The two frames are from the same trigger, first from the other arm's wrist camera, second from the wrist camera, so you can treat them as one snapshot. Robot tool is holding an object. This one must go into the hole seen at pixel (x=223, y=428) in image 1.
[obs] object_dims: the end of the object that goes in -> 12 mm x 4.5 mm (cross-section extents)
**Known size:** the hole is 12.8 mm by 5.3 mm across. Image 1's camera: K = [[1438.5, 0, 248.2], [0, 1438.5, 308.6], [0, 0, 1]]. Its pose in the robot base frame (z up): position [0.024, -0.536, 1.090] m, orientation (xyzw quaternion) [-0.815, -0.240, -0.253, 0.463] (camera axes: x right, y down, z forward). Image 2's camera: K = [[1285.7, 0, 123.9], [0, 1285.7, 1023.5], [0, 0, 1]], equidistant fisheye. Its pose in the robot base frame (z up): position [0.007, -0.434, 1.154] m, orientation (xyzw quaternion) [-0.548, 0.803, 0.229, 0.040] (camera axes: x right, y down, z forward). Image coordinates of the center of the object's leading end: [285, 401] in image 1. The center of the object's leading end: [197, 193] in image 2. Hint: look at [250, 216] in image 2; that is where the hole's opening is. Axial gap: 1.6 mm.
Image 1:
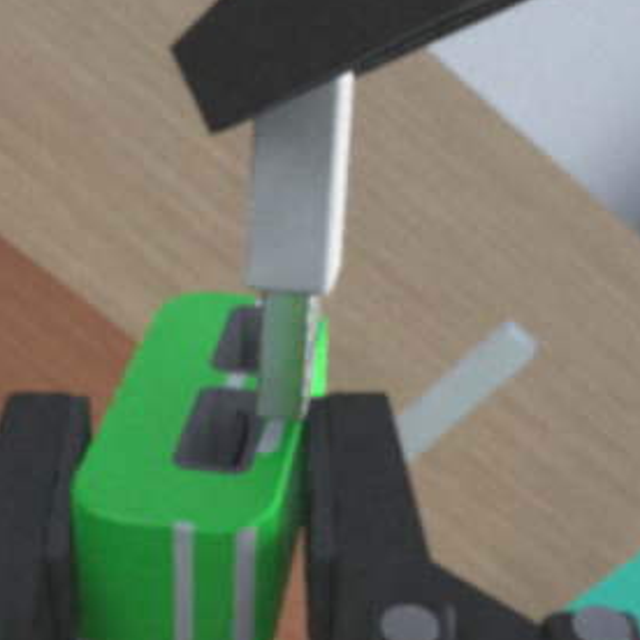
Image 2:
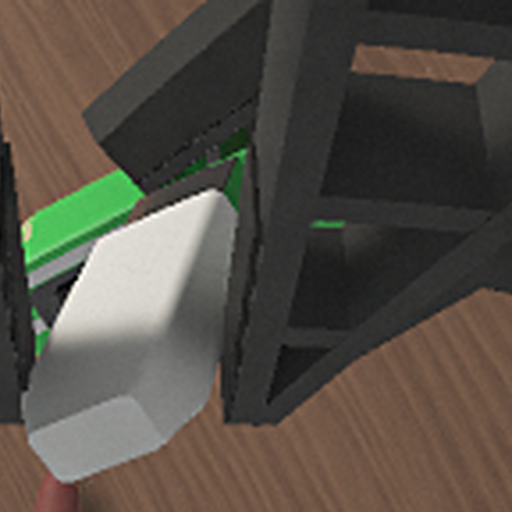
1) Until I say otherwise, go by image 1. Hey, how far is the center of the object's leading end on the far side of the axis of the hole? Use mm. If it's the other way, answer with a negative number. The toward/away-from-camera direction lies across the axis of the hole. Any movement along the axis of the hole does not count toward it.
2.6
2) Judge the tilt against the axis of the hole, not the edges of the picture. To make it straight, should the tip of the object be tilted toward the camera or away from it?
The tip should be tilted 14.4° away from the camera.
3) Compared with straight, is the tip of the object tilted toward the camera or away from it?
The tip is tilted 14.4° toward the camera.
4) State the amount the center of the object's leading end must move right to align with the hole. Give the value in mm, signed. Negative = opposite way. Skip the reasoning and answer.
-5.8
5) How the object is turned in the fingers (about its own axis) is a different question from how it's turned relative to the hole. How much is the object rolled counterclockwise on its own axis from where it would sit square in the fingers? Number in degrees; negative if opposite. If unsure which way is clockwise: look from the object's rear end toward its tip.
32.7
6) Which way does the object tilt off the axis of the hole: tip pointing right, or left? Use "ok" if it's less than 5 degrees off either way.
ok
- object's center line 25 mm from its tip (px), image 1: [301, 140]
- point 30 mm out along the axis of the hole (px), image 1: [228, 128]
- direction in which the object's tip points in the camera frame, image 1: [-0.05, 0.97, 0.23]
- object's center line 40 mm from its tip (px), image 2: [111, 399]
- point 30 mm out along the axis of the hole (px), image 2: [279, 325]
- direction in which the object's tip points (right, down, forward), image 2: [0.21, -0.87, 0.45]
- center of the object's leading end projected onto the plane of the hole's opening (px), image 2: [196, 189]
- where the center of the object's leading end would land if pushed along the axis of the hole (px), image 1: [285, 415]
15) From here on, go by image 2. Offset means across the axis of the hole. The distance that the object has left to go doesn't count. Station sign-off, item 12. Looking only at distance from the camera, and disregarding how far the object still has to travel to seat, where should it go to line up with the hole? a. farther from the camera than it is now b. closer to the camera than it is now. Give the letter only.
a
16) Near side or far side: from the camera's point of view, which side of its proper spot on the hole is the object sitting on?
Near side
